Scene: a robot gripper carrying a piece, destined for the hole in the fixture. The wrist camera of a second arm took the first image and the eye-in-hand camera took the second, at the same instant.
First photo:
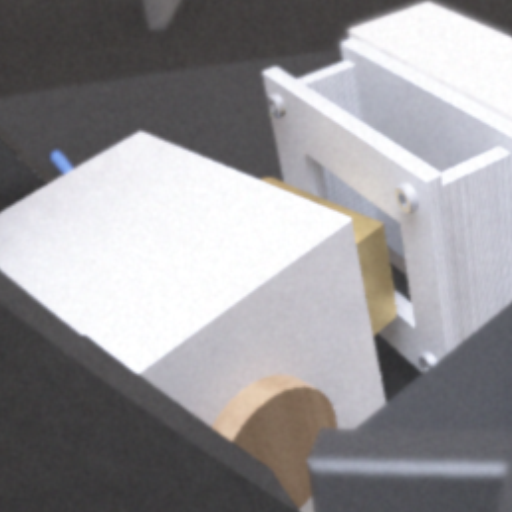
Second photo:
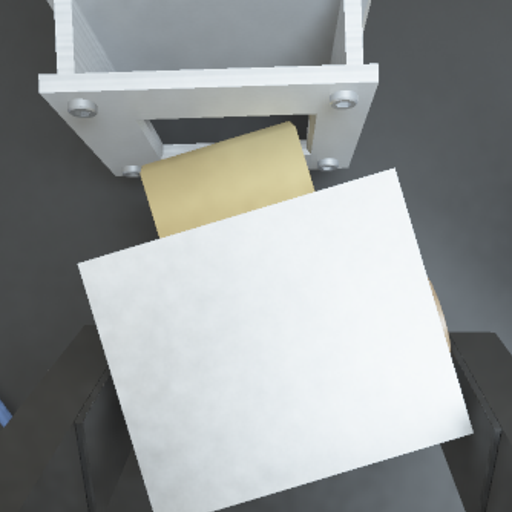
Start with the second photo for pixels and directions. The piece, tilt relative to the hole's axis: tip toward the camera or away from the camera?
Away

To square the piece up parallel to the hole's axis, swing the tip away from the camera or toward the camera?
Toward

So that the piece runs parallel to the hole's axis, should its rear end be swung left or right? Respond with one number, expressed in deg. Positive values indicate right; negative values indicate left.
-14
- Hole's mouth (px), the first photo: (357,237)
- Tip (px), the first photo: (333,242)
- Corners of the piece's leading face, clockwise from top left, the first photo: (272,178), (383,222), (397,309), (290,259)
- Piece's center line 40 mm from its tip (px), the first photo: (175,358)
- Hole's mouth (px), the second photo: (231,138)
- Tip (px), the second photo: (221,159)
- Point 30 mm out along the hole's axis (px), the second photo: (237,281)
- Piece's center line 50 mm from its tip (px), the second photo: (289,385)
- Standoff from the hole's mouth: 4 mm
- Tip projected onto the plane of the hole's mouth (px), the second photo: (220,140)
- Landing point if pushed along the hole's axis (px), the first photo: (351,234)
